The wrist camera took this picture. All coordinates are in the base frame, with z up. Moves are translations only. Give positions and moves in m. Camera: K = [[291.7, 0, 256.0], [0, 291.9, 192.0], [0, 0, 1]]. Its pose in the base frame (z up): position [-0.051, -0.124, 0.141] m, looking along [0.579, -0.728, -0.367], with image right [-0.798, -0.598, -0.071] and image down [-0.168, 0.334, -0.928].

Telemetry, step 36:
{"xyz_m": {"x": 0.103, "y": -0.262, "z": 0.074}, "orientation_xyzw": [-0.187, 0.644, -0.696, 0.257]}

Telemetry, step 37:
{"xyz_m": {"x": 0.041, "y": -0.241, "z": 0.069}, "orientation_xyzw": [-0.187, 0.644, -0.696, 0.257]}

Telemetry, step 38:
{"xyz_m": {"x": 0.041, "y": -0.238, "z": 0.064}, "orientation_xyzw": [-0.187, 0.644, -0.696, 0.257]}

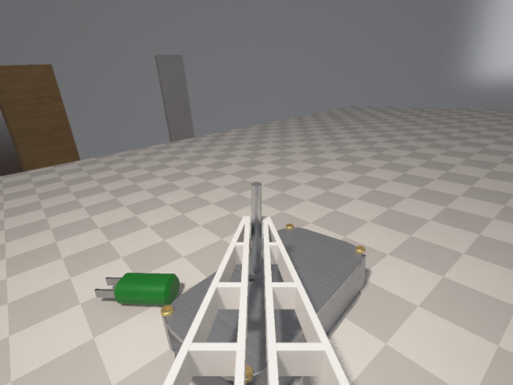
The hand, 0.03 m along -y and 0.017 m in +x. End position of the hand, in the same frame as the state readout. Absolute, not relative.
{"x": 0.058, "y": -0.268, "z": 0.064}
